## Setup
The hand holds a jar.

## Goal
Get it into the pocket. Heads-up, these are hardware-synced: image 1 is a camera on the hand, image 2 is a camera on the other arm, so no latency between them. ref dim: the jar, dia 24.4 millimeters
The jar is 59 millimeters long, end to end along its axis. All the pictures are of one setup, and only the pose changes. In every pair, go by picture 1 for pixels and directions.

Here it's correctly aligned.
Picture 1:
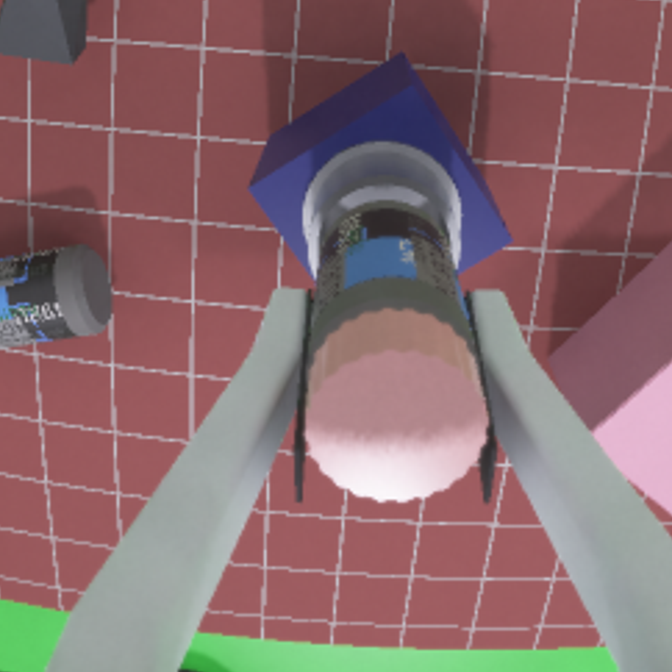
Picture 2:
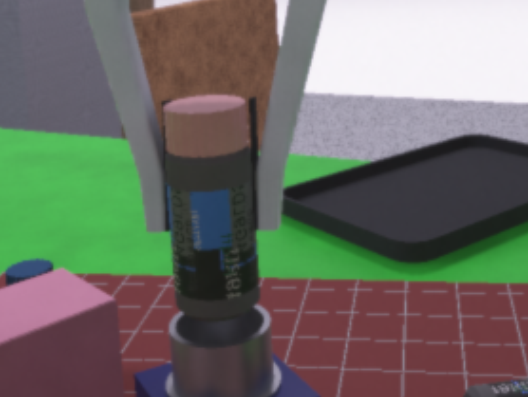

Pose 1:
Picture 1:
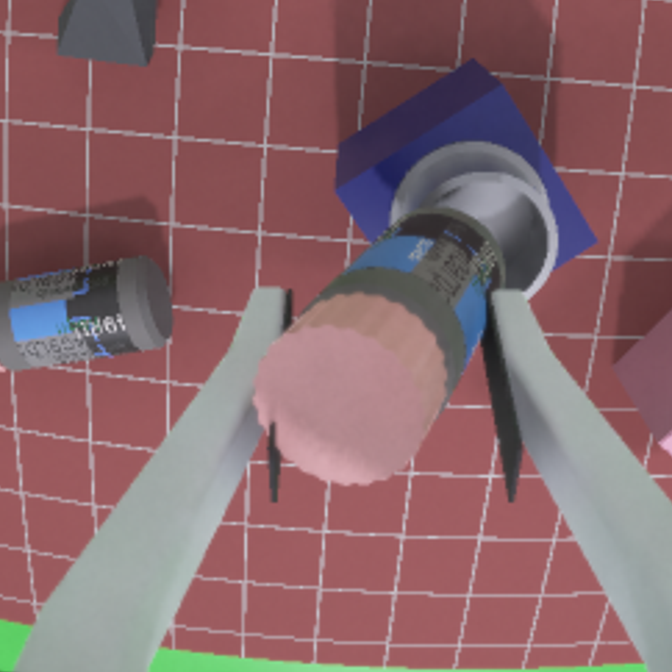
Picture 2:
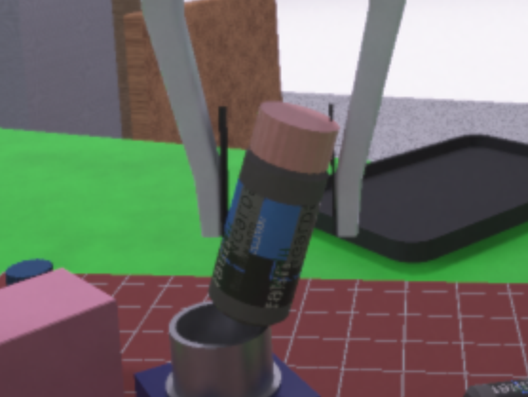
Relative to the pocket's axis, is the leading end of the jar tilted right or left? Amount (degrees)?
17° right
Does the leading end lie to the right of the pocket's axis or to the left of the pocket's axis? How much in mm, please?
8.3 mm left
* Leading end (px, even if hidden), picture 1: [442, 266]

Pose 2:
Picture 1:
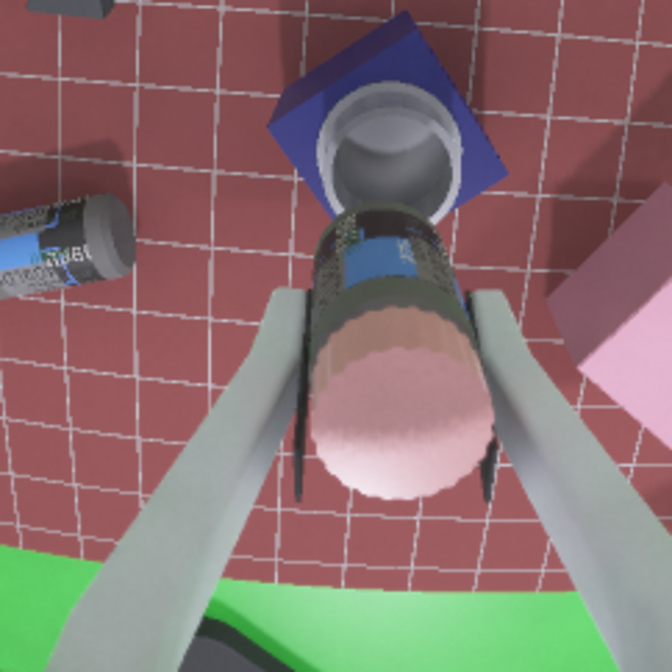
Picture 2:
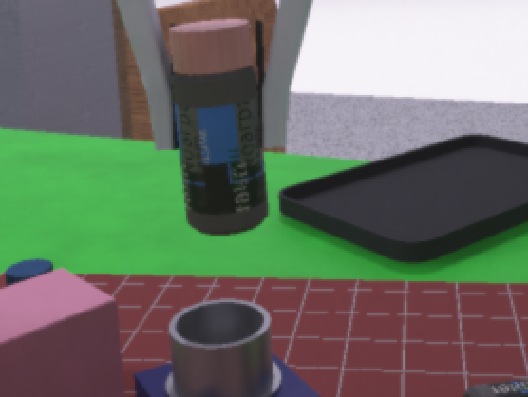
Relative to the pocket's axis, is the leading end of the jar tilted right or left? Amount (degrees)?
2° left
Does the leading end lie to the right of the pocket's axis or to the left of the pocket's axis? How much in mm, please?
3.8 mm left
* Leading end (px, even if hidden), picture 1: [379, 259]

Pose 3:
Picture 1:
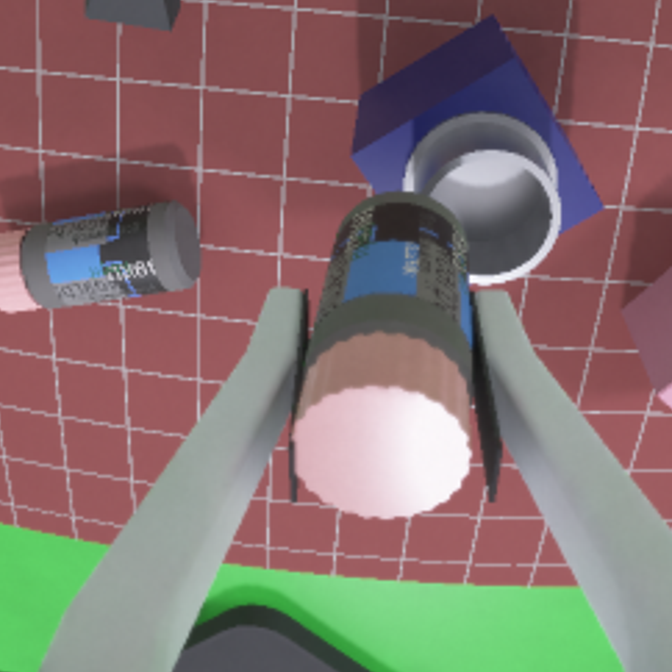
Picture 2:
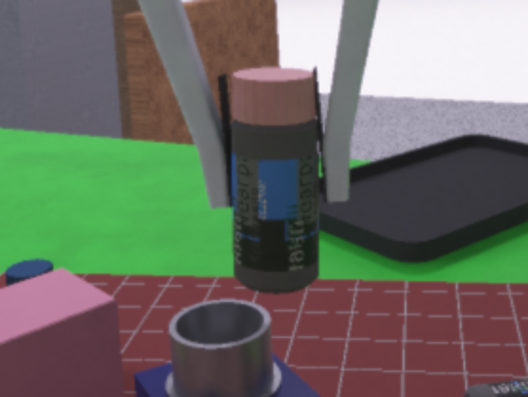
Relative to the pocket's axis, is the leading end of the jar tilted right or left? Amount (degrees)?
3° right
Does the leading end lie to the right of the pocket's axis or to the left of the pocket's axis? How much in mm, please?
17.0 mm left
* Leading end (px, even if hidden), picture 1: [401, 246]

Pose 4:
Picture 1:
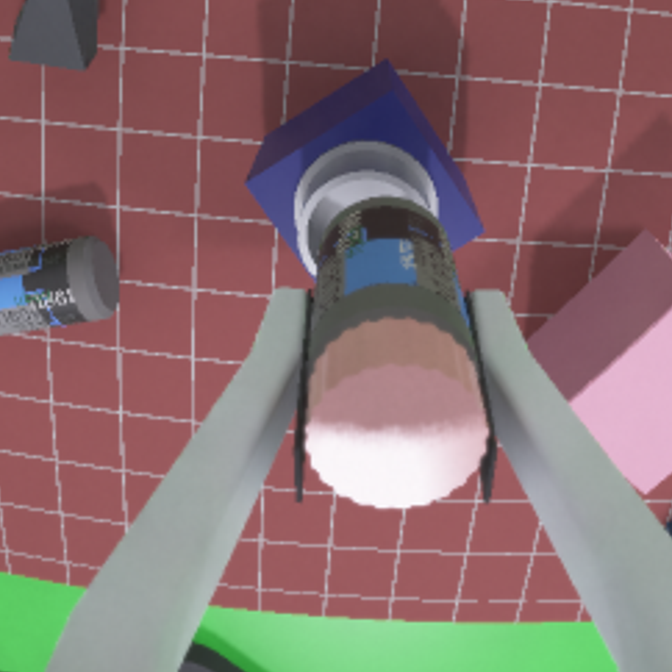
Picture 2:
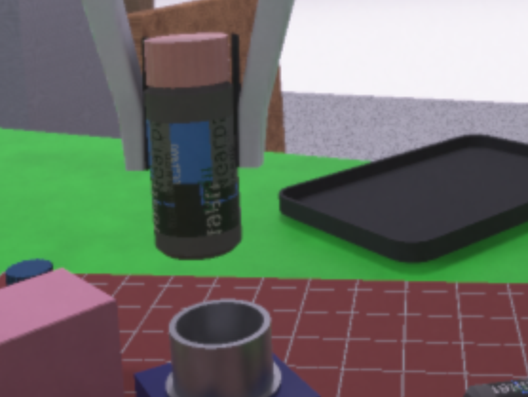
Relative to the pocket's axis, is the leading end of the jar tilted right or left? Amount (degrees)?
0°
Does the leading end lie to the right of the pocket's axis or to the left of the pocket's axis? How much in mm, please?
3.5 mm right
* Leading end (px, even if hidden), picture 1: [384, 253]
